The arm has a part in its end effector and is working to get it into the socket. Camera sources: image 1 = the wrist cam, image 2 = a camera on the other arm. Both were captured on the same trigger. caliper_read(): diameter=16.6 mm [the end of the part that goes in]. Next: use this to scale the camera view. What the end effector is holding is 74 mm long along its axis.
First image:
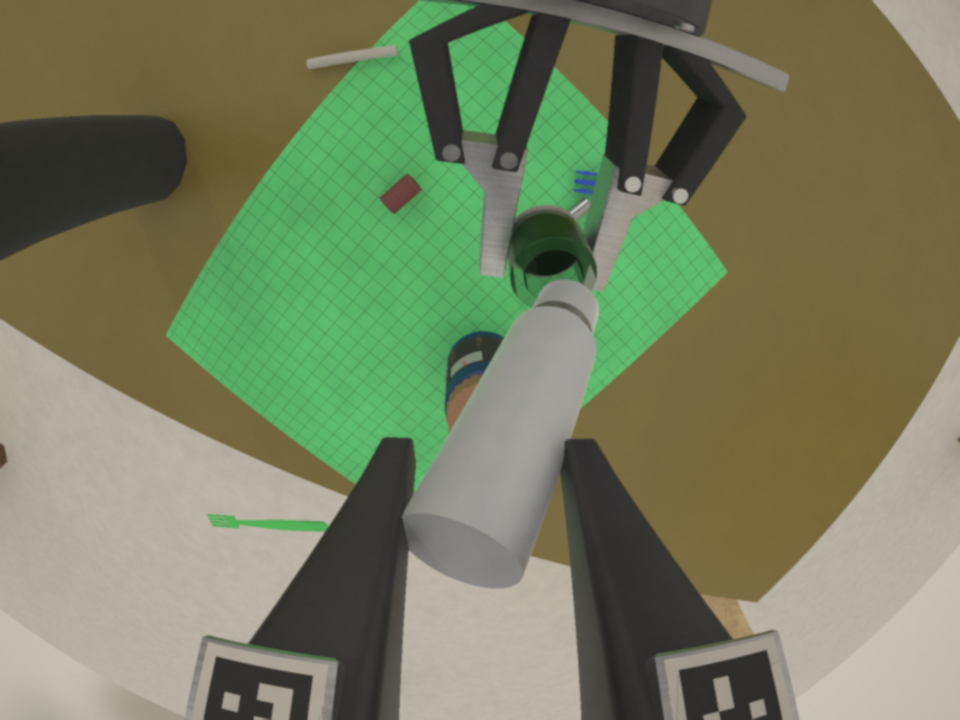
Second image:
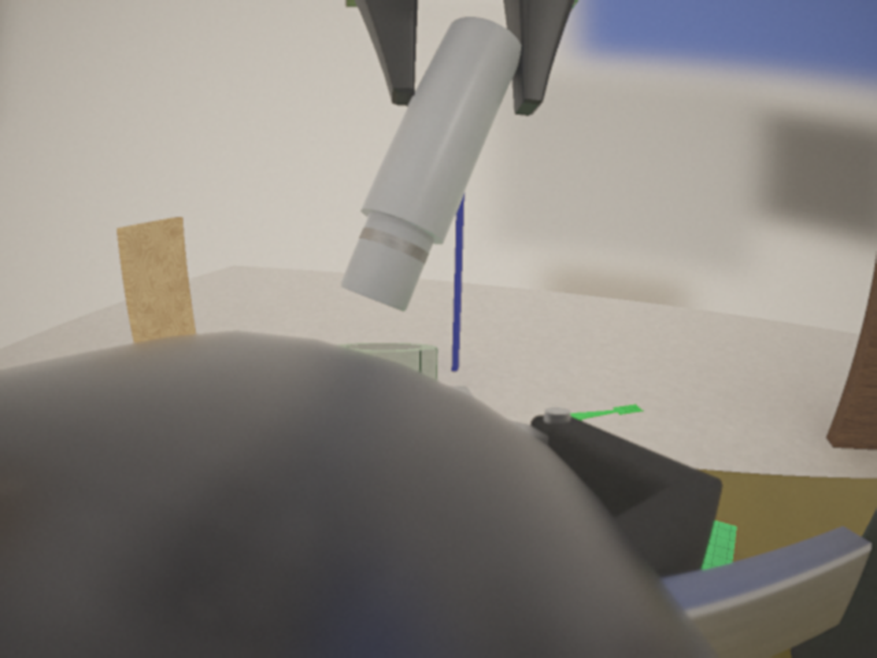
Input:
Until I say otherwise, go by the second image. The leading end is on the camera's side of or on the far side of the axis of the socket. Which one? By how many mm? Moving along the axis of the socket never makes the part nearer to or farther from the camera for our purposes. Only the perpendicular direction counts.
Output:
far side, 3 mm

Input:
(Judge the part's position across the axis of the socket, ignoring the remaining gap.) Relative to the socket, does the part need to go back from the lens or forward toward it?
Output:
Forward toward the lens, 3 mm.

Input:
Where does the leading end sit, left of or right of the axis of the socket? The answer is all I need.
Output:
left

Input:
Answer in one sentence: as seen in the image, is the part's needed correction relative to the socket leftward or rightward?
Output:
Its needed correction is rightward.

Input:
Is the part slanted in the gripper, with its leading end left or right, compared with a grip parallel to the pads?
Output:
left

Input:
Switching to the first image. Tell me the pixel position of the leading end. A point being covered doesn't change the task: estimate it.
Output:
[568, 306]

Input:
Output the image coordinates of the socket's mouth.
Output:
[554, 276]

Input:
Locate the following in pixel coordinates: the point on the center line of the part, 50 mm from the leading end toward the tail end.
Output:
[508, 444]

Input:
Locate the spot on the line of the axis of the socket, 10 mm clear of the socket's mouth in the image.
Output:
[559, 296]

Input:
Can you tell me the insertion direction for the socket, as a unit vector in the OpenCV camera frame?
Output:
[0.00, -0.65, 0.76]

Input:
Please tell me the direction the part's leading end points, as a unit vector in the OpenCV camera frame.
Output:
[0.36, -0.59, 0.72]

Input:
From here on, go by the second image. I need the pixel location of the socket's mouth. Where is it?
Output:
[383, 346]

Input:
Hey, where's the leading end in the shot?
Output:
[372, 299]

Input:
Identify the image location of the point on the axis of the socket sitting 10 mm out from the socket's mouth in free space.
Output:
[383, 302]

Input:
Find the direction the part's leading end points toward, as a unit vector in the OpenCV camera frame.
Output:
[-0.37, 0.93, 0.02]

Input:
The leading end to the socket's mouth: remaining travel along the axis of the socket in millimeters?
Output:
11 mm

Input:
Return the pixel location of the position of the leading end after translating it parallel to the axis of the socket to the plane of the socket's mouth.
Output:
[372, 345]

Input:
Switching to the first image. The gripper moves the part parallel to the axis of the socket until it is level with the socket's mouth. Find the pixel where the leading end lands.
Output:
[562, 284]

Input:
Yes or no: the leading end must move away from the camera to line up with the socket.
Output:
no

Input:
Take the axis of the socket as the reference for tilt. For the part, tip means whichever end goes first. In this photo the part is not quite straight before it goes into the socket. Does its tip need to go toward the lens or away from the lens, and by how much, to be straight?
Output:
Toward the lens, 9°

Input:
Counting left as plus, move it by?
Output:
2 mm

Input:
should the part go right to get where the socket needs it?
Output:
no
